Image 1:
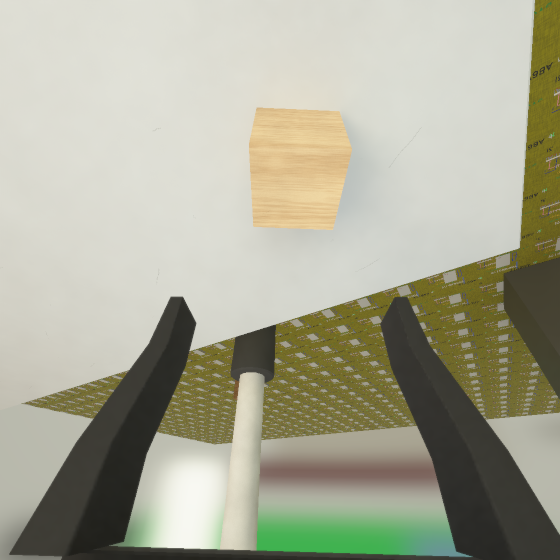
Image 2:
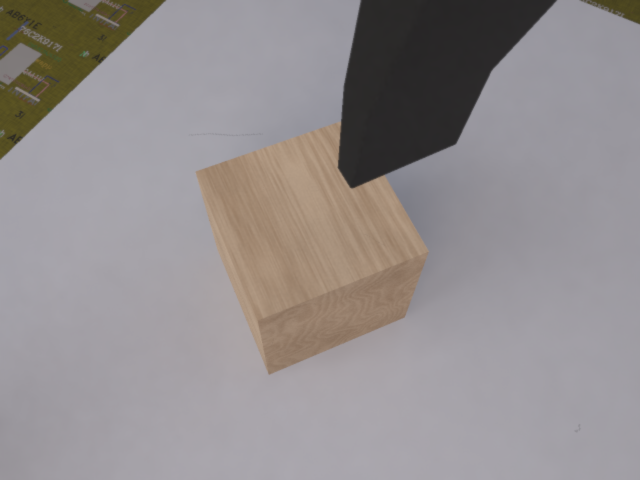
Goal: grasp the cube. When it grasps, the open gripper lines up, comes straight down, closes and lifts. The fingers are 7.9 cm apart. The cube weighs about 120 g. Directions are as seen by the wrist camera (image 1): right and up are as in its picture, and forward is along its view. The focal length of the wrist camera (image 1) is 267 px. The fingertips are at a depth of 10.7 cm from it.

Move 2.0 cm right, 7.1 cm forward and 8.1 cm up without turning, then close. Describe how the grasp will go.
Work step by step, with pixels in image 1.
Open fingertips: [255, 178] and [374, 177]
Their height above the table: 4.6 cm
Way in: a finger hits the cube at [255, 202].
Answer: A finger hits the cube on the way in.

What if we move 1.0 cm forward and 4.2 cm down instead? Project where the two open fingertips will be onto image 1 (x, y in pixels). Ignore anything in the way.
[197, 402] and [377, 405]

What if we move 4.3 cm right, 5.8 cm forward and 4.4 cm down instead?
[290, 370] and [418, 371]

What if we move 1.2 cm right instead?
[220, 310] and [417, 311]

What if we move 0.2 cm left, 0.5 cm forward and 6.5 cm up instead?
[190, 157] and [378, 154]
